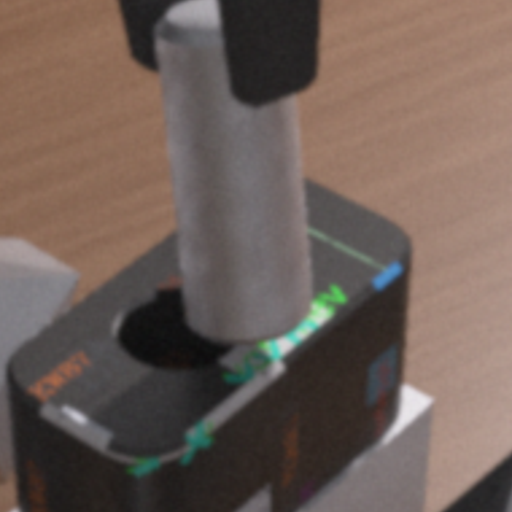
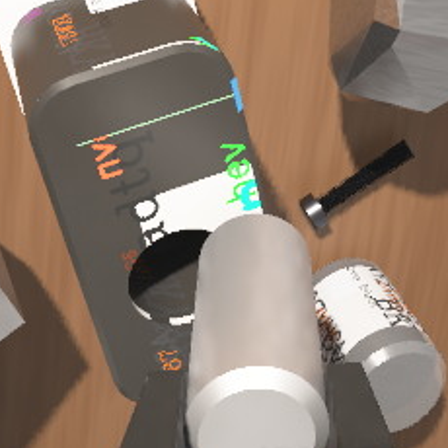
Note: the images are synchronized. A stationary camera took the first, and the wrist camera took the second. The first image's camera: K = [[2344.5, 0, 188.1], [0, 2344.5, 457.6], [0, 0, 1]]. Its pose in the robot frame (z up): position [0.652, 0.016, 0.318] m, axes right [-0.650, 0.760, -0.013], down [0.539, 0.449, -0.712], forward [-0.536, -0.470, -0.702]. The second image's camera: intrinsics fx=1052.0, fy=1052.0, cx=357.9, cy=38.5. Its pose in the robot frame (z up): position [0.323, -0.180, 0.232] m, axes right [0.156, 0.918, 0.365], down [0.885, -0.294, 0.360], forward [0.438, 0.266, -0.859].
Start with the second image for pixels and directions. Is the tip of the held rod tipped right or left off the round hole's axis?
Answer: right

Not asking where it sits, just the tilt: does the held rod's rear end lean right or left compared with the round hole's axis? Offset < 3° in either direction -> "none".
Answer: left

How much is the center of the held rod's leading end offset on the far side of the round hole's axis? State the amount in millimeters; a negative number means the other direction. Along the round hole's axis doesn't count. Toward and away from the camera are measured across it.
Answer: -1

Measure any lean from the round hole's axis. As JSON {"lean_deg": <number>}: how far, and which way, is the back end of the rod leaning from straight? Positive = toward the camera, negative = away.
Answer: {"lean_deg": 10.9}

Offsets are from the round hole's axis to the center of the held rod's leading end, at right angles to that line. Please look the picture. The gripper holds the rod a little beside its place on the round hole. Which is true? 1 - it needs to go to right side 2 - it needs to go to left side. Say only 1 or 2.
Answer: 2

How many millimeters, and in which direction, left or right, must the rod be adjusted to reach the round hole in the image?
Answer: 13 mm, left
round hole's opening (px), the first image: [178, 328]
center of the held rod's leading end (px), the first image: [250, 323]
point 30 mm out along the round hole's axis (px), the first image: [175, 178]
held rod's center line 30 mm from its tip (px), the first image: [233, 142]
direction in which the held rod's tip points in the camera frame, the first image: [0.10, 0.87, 0.47]
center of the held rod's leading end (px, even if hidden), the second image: [254, 258]
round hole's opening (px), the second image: [184, 277]
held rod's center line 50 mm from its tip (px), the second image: [256, 437]
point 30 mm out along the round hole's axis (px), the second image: [226, 382]
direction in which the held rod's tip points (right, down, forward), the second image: [-0.10, -0.28, 0.95]
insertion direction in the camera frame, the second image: [-0.36, -0.36, 0.86]
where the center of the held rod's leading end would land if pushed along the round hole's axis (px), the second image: [245, 240]
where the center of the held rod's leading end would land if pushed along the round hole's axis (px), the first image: [250, 352]

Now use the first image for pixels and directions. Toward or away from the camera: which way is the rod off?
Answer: Toward the camera

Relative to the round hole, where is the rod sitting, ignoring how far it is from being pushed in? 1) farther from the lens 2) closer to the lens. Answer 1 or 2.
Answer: 2
